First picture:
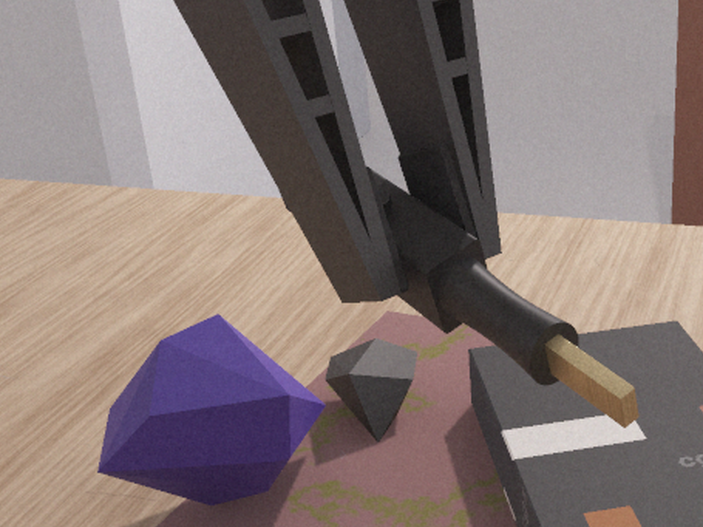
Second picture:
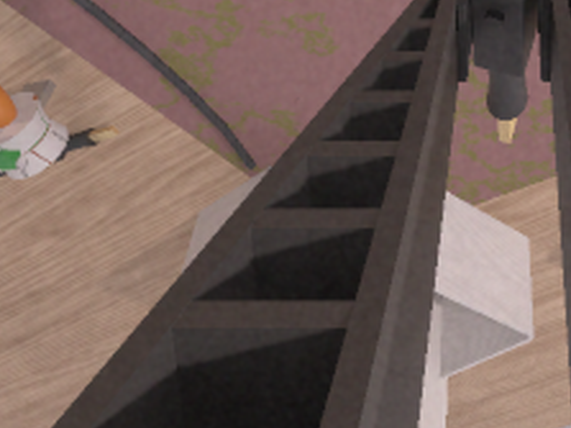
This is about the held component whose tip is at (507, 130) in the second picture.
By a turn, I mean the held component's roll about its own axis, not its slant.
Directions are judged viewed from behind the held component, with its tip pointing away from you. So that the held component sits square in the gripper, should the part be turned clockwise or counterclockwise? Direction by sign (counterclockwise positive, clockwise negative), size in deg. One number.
15
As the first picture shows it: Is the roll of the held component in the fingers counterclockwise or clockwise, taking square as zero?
counterclockwise
